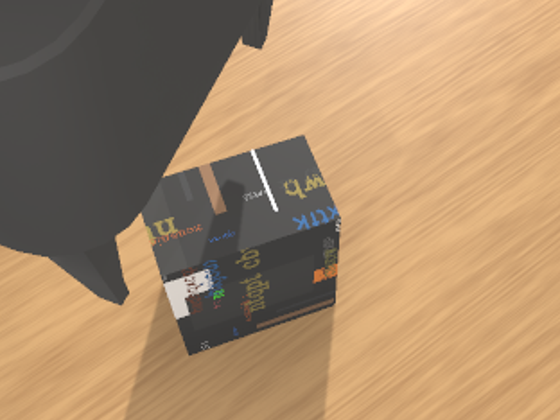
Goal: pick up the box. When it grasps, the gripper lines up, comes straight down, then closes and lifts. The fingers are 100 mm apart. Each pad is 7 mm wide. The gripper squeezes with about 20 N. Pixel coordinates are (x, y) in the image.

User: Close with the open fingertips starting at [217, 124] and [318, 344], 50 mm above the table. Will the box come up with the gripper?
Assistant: Yes
